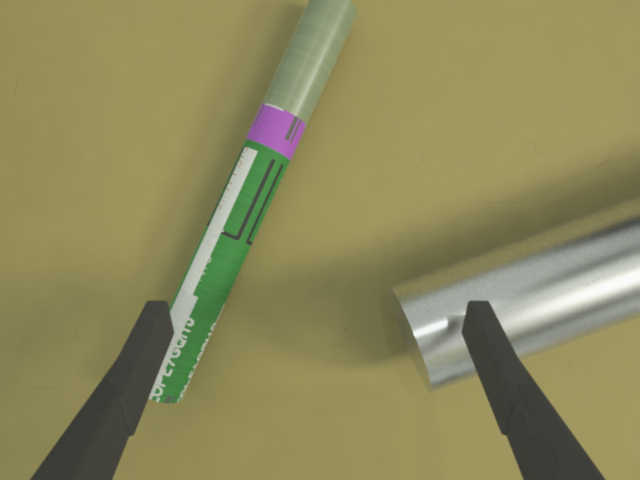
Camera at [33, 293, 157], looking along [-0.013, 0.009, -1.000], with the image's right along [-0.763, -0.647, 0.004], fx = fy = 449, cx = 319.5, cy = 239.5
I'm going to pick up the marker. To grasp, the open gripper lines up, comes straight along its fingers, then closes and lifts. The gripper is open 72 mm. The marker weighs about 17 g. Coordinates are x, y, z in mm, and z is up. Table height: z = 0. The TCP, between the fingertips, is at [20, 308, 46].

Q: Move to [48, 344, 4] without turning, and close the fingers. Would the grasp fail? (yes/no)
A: no

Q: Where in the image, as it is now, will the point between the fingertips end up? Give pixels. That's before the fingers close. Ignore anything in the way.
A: [186, 319]

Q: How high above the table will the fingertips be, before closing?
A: 4 mm

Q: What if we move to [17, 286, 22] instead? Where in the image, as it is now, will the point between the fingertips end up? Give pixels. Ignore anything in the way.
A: [373, 251]

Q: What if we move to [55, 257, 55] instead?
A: [347, 48]
